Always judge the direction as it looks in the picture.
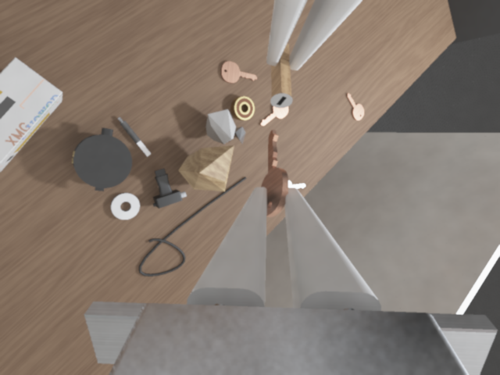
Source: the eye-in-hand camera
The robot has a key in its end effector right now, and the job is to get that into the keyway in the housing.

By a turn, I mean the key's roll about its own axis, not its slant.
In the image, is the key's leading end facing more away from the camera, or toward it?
Away
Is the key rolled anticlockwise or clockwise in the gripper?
Clockwise
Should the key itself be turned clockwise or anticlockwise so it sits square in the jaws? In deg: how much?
Anticlockwise, 28.4 degrees
